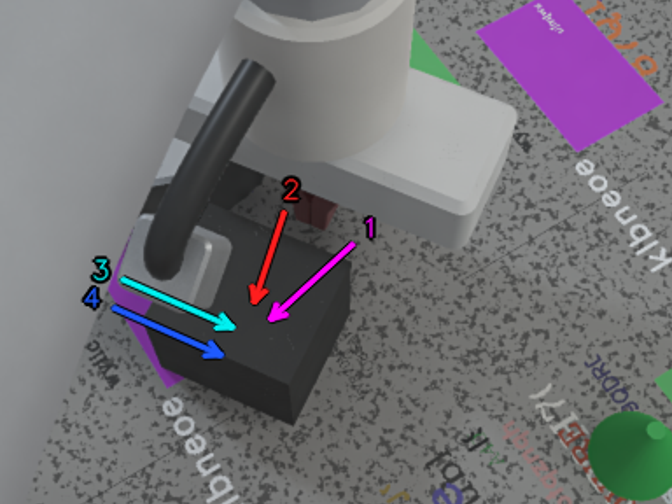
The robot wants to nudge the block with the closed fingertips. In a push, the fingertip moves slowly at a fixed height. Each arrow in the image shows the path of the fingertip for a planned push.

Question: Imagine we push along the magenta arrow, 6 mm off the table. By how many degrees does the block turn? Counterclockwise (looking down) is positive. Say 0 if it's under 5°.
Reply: 0
